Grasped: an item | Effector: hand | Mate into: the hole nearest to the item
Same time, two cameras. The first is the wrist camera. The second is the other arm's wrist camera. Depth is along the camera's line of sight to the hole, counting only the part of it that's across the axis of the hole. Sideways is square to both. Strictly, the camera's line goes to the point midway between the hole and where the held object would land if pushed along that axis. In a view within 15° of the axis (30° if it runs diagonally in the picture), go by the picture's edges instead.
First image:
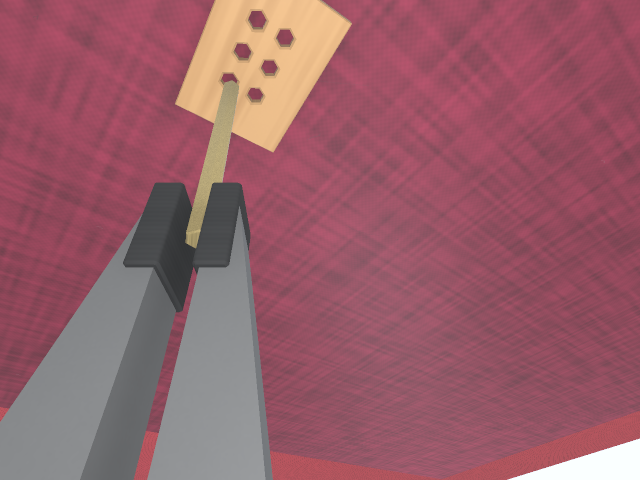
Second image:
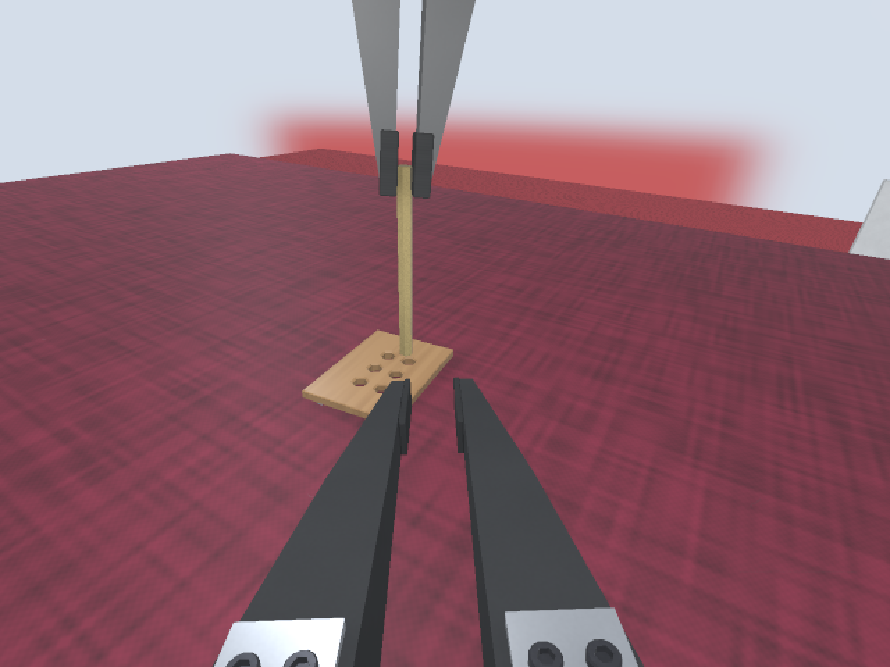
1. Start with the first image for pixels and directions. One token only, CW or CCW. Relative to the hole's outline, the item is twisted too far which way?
CCW
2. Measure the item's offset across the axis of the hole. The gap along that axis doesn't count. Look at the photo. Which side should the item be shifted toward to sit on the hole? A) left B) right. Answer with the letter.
A
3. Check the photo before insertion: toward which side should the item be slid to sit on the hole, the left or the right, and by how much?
The left, 1 mm
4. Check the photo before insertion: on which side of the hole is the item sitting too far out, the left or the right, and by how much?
The right, 1 mm
